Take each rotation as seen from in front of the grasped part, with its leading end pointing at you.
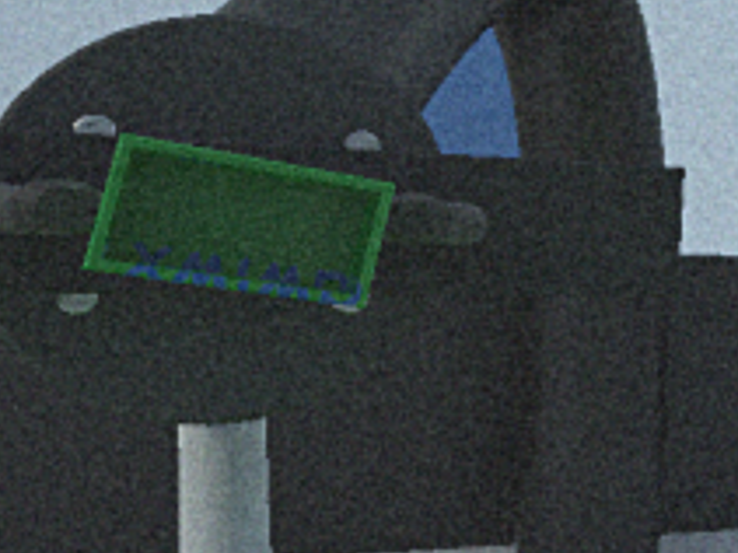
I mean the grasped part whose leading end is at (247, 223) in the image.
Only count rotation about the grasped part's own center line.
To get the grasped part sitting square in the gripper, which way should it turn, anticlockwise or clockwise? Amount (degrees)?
9 deg anticlockwise
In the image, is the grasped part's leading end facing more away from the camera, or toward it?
Toward
